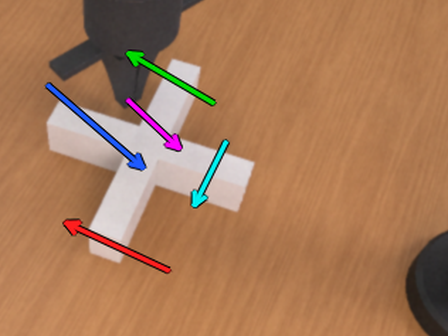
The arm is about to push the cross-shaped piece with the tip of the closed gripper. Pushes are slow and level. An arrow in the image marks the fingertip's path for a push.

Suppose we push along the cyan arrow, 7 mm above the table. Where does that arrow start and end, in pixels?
From (225, 142) to (194, 204)

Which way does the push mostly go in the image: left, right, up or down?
down

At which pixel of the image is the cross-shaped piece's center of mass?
(147, 155)

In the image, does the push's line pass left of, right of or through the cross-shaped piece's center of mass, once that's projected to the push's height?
Right of it

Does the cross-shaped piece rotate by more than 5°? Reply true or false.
true
